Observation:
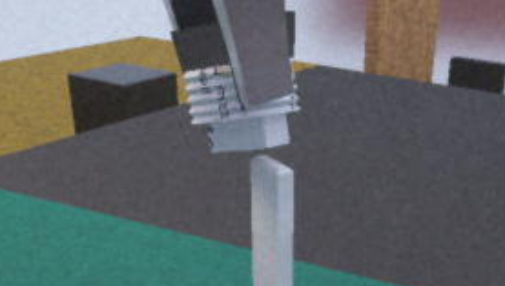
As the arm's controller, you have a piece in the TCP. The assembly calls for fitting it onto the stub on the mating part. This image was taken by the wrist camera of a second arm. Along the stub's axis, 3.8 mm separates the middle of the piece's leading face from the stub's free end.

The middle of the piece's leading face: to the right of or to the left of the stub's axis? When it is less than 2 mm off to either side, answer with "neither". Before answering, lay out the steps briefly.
Lower end at [250, 148], stub at [271, 161]
Gap along the axis ≈ 3.8 mm
Pushed straight on, it lands at [250, 159]
Its miss has a component of 21.4 px left
Scale that way ≈ 3.01 px/mm
Offset = 21.4 / 3.01 = 7.1 mm
=> Left
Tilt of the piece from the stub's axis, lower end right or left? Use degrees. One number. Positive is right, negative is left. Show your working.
Lower end at [250, 148]
10 mm back along its center line: [245, 117]
If it were straight, that would be at [249, 117]
The difference has a component of 4.3 px left
At about 3.08 px/mm, that's 4.3 / 3.08 = 1.4 mm
Its rear end leans asin(1.4 / 10) = 8° that way, so its lower end points right
=> +8
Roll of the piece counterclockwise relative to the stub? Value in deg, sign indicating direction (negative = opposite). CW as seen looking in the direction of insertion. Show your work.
Across its lower end, its midline runs from [222, 150] to [279, 146]
Matched to the stub, that would run from [234, 148] to [267, 148]
So it's rolled about 23° counterclockwise
=> +23
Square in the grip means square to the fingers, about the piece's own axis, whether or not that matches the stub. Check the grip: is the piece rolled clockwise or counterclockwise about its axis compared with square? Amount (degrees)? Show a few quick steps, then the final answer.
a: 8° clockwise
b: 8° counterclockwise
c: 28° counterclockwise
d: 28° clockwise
Across its lower end, its midline runs from [222, 150] to [279, 146]
Square in the fingers, that would run from [236, 148] to [264, 148]
So it's rolled about 28° counterclockwise
=> c
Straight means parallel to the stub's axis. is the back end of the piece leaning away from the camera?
yes
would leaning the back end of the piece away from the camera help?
no
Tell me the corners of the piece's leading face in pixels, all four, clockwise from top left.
[210, 153], [234, 148], [290, 143], [267, 148]
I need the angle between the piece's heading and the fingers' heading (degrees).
18°
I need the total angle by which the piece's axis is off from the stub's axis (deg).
15°
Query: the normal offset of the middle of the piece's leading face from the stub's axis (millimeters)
7.4 mm
